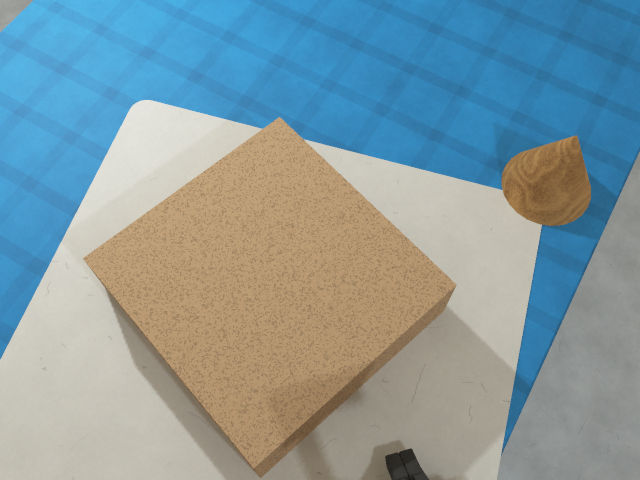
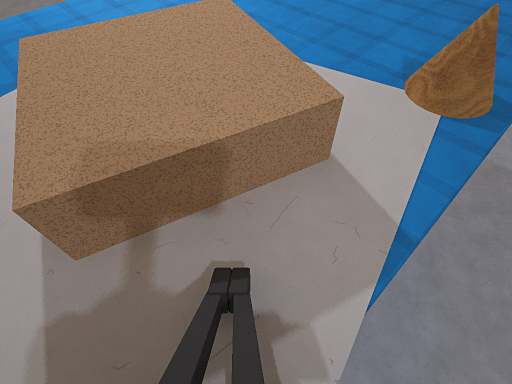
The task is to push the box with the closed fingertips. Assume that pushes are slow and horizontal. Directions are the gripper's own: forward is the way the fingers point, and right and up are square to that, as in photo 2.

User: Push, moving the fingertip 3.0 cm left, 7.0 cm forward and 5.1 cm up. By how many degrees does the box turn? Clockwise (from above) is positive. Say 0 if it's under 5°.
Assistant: 0
